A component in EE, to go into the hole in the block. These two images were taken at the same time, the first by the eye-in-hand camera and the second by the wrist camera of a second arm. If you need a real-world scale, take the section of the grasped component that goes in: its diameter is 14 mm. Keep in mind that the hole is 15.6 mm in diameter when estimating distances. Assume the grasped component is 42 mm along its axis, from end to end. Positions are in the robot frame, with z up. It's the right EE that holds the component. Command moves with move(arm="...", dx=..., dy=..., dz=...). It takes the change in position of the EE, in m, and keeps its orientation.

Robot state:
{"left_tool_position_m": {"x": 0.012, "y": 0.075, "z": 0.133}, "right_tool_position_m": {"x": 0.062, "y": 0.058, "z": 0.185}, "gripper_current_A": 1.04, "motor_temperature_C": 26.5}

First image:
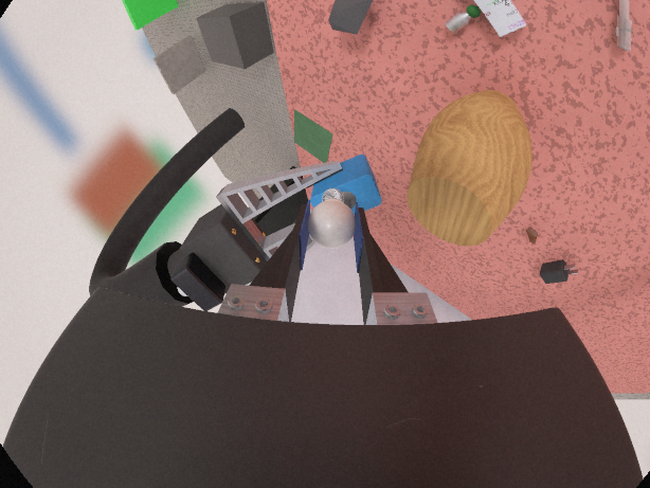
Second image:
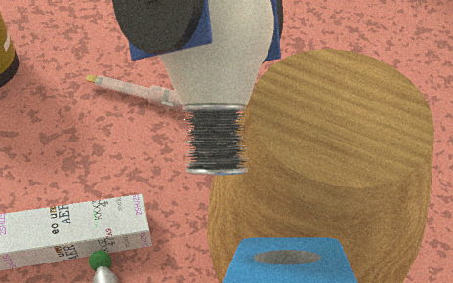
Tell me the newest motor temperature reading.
26.5 C

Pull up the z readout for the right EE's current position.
0.185 m
